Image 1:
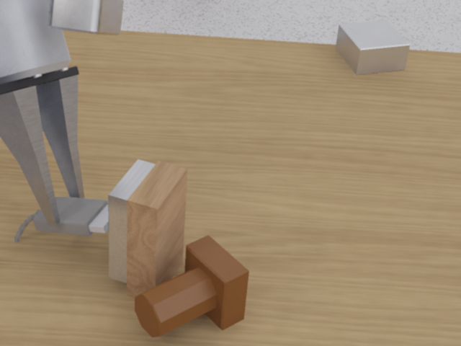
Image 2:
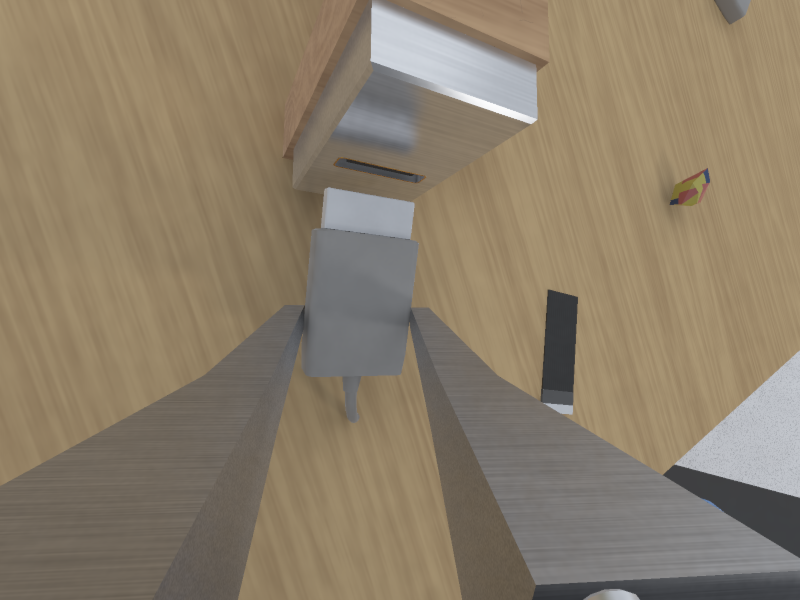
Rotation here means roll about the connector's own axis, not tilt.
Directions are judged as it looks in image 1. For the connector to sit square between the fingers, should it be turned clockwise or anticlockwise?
clockwise
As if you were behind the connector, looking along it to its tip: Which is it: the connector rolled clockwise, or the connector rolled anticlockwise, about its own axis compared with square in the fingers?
clockwise
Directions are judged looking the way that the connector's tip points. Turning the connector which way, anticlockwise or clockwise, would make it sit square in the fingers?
anticlockwise
